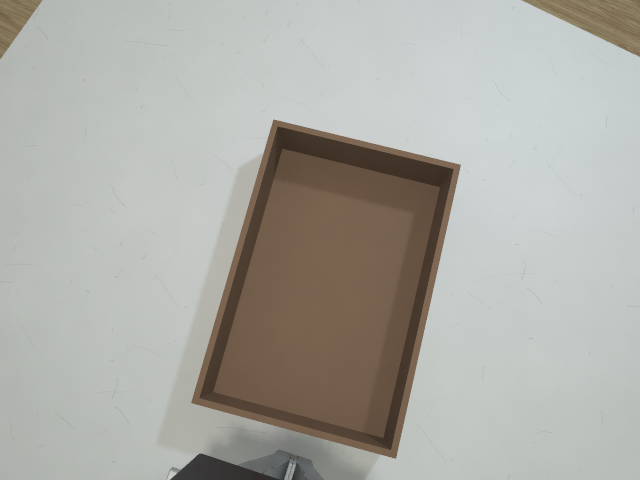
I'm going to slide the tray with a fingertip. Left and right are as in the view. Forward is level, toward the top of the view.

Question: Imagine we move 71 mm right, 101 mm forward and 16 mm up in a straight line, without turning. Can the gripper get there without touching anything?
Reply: No
